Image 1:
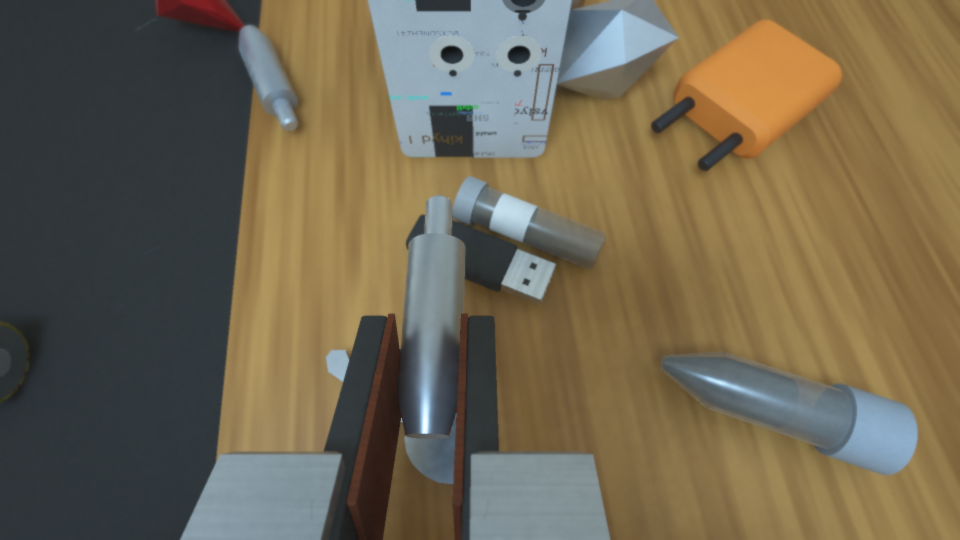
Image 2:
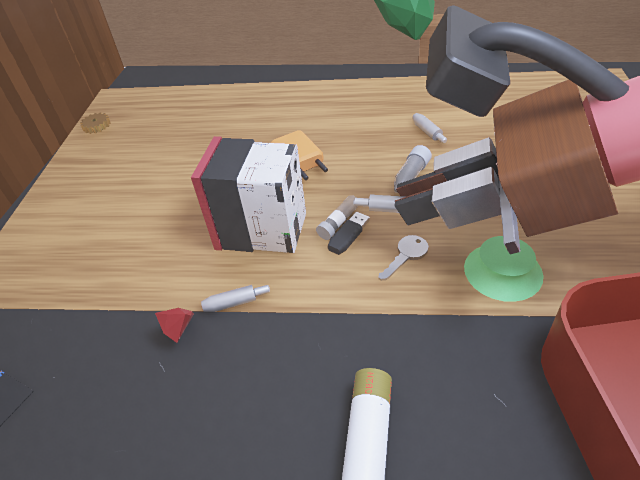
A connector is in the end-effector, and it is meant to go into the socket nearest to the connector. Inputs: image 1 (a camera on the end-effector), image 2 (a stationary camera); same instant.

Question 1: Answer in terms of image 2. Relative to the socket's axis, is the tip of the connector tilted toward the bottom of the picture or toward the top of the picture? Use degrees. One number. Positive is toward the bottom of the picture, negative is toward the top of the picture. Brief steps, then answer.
Tip at (353, 201)
20 mm back along its center line: (383, 203)
If it were straight, that would be at (383, 203)
The difference has a component of 0.1 px toward the top of the picture
At about 1.47 px/mm, that's 0.1 / 1.47 = 0.1 mm
Its rear end leans asin(0.1 / 20) = 0° that way
Final answer: 0
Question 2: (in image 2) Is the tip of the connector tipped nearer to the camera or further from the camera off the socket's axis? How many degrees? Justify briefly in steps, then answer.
If it were straight, the connector would be seen about 83° from end-on
It's seen about 82° from end-on
Its rear end leans 83 - 82 = 1° nearer to the camera, so its tip points further from the camera
Final answer: 1 degree further
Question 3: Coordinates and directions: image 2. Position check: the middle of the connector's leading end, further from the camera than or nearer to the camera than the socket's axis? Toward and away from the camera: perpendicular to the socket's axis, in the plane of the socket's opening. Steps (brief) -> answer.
Image 2: tip at (353, 201), socket at (292, 198)
Image 1: tip at (439, 200), socket at (451, 54)
Let g be the gap along the axis, d the offset away from image 2's camera, and s the offset downward in image 2
s ≈ -0.6 mm
In image 2 it looks 42.3 mm out along the axis: 0.97 g + 0.24 d = 42.3
In image 1 it looks -1.4 mm across the axis (right is positive): 0.79 d - 0.61 s = -1.4
Solving: g = 44.2 mm, d = -2.2 mm
Final answer: nearer
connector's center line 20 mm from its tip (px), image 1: (434, 288)
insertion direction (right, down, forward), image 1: [0.00, -0.91, 0.42]
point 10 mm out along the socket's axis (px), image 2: (306, 199)
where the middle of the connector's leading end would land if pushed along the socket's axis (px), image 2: (292, 197)
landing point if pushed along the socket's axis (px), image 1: (446, 48)
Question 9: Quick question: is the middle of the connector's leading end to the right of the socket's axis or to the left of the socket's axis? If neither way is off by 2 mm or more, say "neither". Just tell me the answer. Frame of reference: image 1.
neither
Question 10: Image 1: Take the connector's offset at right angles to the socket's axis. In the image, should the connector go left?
No
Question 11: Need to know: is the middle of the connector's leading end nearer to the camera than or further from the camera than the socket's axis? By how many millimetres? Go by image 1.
1.9 mm nearer
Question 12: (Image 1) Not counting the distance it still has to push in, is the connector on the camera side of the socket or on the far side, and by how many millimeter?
On the camera side, 1.9 mm.
